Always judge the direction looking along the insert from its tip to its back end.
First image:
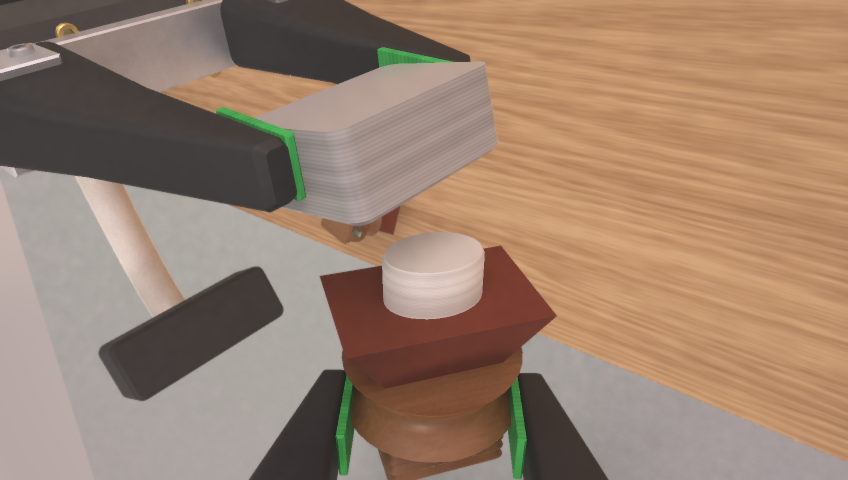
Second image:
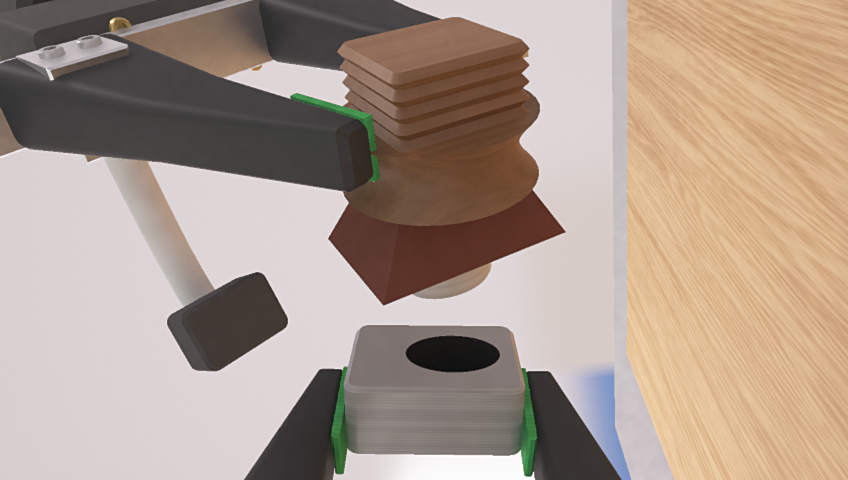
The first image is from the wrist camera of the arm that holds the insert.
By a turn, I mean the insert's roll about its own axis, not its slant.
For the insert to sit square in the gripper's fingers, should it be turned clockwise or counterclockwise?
Clockwise
